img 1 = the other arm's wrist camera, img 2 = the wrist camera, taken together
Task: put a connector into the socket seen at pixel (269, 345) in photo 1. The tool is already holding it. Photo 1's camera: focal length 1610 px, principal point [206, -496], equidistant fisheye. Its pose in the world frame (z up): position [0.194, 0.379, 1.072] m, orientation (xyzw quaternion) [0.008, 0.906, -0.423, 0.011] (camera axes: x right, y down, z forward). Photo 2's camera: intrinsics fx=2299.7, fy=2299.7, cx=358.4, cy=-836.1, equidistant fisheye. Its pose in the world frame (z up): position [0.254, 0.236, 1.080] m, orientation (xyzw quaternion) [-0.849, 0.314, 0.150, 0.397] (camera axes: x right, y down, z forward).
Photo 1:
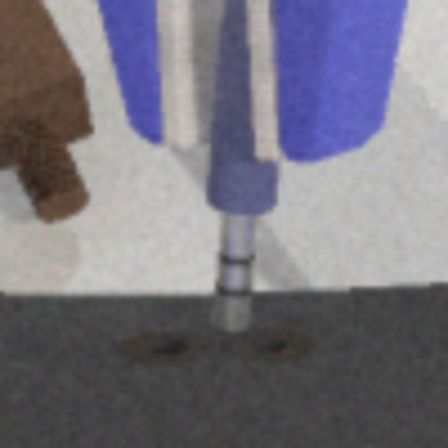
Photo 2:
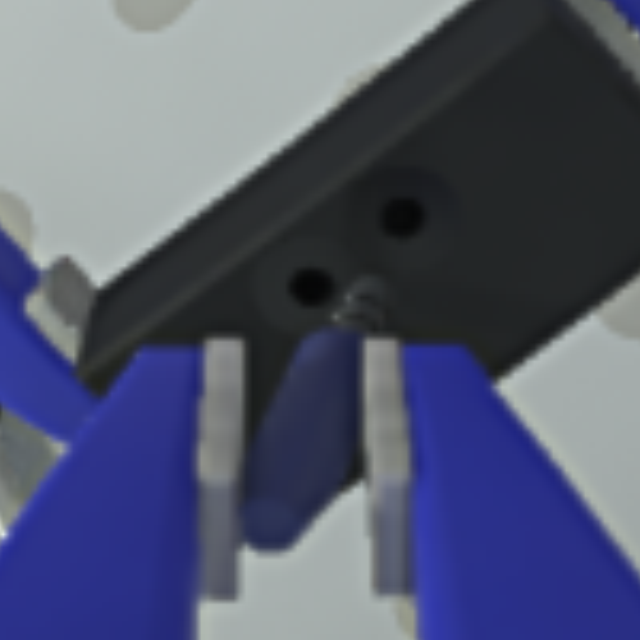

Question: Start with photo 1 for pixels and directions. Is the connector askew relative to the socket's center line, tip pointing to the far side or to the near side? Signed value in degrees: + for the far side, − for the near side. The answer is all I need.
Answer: 7.5

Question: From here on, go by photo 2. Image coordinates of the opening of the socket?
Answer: [312, 287]

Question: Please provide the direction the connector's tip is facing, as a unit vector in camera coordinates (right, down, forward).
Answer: [0.18, 0.06, 0.98]

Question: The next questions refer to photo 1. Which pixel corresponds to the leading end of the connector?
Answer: [230, 327]

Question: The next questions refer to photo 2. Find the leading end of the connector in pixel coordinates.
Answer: [373, 293]

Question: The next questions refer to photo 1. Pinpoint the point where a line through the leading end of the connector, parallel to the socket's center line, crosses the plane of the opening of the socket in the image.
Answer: [230, 334]

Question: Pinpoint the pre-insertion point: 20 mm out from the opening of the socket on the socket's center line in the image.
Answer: [265, 150]

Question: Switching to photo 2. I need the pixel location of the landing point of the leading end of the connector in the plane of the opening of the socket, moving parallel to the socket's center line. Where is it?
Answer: [373, 288]

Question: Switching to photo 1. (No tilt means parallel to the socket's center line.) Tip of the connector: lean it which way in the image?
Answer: Right

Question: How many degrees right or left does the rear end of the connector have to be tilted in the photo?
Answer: 5.4° left.

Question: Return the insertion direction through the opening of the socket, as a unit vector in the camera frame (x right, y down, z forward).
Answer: [0.02, 0.99, -0.15]

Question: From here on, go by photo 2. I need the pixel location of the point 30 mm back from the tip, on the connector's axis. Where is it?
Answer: [295, 465]

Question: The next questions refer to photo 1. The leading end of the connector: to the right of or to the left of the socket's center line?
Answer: Left

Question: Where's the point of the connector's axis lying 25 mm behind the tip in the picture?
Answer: [250, 95]

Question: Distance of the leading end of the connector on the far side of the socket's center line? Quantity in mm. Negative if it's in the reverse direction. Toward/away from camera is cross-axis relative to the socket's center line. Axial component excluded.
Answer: 3

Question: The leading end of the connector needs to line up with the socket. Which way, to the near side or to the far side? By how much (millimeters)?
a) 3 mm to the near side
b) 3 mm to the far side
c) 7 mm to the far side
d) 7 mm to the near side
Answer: a

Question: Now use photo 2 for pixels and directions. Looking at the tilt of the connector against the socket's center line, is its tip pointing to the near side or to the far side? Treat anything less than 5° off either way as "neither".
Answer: neither

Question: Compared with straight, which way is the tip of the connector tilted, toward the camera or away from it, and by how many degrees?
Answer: Away from the camera, 1.6°

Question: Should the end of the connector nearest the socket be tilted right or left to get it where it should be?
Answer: left

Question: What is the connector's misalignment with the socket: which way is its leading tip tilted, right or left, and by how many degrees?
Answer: Right, 9.1 degrees
